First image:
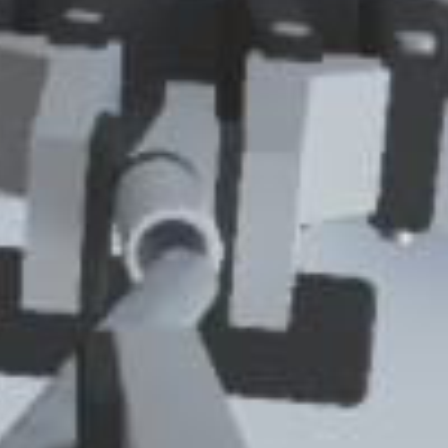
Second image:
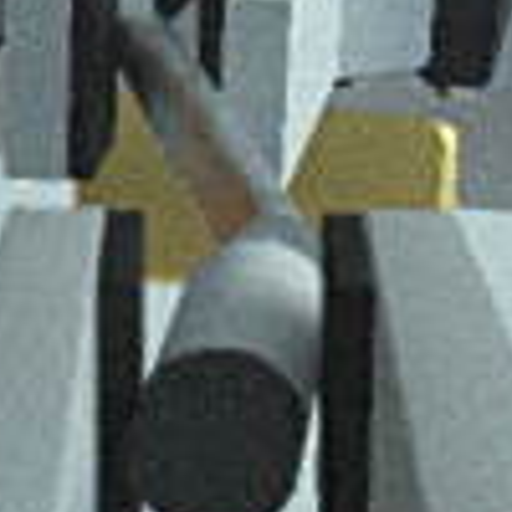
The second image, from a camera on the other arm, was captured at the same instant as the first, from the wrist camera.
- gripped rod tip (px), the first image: x=183, y=282
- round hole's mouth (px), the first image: x=172, y=253
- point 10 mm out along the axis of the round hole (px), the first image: x=180, y=283
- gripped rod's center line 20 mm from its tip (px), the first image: x=136, y=340
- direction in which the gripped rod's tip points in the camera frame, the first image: [0.29, -0.24, 0.93]
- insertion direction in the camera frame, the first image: [0.01, -0.28, 0.96]
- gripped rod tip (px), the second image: x=275, y=259
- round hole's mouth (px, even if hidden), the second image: x=256, y=309
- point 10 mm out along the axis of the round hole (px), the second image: x=271, y=259
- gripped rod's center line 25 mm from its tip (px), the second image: x=215, y=162
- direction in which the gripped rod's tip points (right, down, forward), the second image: [0.14, 0.24, -0.96]
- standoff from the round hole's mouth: 0.011 m
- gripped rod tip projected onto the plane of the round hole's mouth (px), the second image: x=258, y=317
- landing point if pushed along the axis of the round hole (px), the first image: x=174, y=248
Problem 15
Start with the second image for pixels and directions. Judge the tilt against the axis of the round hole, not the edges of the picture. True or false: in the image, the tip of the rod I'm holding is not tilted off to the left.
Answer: True
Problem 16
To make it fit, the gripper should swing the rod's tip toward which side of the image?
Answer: Left
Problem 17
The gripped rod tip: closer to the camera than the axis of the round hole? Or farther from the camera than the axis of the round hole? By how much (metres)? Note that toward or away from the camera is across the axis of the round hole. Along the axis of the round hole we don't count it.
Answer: 0.000 m
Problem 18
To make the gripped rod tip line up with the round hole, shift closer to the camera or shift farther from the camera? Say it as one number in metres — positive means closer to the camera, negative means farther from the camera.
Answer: 0.000
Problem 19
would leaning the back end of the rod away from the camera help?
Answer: no
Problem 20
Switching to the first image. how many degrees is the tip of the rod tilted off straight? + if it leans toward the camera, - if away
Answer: -6°
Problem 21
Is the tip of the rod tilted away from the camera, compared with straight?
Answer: Yes
